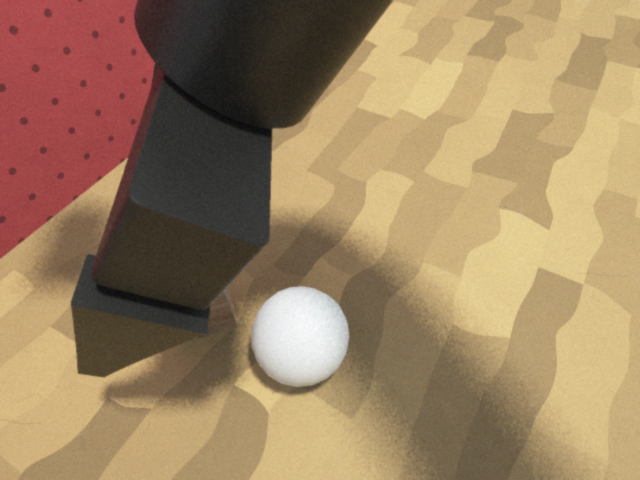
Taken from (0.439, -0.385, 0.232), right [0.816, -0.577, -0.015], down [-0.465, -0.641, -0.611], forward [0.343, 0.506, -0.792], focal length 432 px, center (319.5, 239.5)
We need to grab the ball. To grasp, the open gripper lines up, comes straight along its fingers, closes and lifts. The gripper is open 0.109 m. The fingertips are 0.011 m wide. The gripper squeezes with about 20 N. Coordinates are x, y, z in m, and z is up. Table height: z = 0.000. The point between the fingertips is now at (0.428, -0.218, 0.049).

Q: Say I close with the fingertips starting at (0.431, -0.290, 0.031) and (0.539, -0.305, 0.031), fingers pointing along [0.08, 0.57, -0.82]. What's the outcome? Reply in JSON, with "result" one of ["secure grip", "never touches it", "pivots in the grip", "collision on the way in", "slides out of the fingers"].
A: {"result": "secure grip"}
